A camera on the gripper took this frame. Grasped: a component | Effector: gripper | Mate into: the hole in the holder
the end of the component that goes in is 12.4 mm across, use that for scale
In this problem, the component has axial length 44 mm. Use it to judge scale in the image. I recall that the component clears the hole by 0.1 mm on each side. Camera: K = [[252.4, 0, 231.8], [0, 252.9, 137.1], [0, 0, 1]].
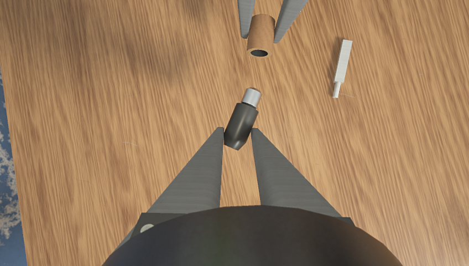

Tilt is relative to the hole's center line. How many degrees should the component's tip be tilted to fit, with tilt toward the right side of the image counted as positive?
-17°

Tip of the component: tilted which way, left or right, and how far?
17° to the right

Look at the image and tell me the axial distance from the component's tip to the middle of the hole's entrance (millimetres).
27.0

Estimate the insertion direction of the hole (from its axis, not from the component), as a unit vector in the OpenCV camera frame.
[0.10, -0.99, 0.06]

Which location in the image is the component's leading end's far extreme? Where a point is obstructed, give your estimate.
(254, 91)

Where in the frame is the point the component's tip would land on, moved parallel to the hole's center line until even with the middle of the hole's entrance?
(258, 52)

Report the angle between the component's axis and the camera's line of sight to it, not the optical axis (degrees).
74

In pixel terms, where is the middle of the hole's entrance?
(259, 53)

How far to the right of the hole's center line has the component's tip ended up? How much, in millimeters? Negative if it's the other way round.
-0.4

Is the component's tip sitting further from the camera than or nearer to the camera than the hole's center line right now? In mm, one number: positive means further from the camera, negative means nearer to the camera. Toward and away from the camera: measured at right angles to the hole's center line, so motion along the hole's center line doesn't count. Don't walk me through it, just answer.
-0.9

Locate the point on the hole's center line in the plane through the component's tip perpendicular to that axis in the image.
(255, 90)

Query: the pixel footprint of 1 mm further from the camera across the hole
0.6

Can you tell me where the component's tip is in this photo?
(255, 89)

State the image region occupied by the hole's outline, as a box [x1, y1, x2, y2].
[250, 49, 268, 56]
